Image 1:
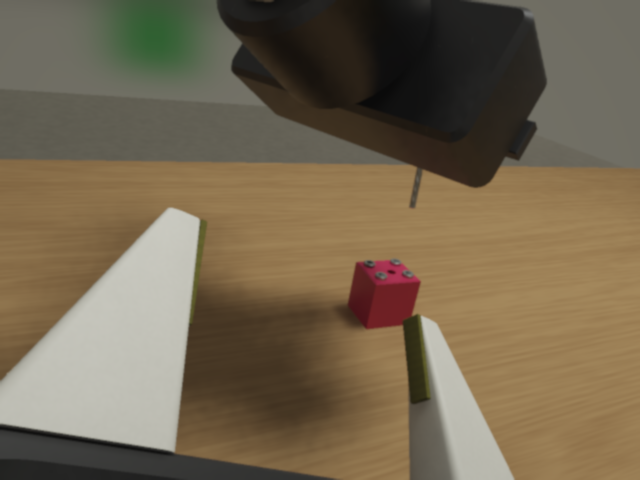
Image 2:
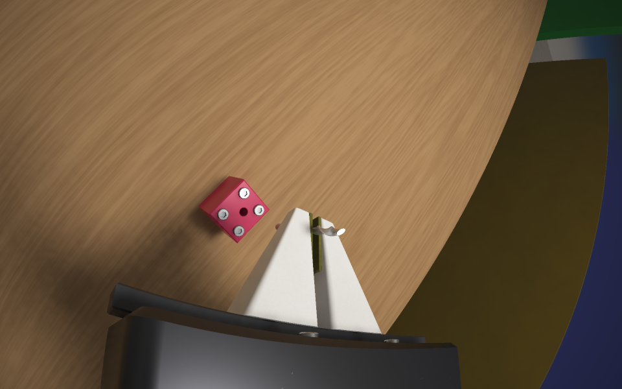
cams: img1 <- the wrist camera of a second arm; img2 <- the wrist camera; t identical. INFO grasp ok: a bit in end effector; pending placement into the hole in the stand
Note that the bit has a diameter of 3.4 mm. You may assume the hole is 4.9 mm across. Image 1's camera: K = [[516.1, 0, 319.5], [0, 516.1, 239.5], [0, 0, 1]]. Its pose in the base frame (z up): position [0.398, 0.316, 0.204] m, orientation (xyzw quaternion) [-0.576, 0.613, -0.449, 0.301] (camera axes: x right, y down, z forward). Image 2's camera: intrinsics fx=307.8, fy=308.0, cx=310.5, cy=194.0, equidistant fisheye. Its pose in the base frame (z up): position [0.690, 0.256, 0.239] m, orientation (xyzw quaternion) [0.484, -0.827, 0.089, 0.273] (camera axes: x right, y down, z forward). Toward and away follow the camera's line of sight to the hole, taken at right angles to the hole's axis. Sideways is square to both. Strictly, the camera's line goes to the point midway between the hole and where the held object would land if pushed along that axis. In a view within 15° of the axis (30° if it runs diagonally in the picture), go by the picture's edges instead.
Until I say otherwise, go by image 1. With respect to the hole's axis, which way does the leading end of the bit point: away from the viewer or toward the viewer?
Toward

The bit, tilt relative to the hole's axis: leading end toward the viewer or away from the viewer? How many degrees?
Toward, 11 degrees

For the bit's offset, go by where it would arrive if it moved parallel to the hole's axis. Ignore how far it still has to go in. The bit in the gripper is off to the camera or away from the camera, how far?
To the camera, 1.0 mm.
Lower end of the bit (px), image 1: (412, 208)
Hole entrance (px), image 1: (391, 271)
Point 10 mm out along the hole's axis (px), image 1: (395, 255)
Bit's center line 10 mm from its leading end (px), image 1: (415, 188)
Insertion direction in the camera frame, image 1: [-0.15, 0.90, 0.42]
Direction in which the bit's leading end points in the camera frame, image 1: [-0.15, 0.96, 0.24]
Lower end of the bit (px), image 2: (278, 227)
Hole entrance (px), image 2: (243, 212)
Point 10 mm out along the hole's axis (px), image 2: (250, 215)
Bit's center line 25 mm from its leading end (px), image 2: (303, 229)
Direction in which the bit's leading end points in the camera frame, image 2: [-0.48, 0.06, 0.87]
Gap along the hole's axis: 38.7 mm
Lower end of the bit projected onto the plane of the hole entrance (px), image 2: (248, 212)
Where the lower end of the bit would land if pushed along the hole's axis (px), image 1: (396, 273)
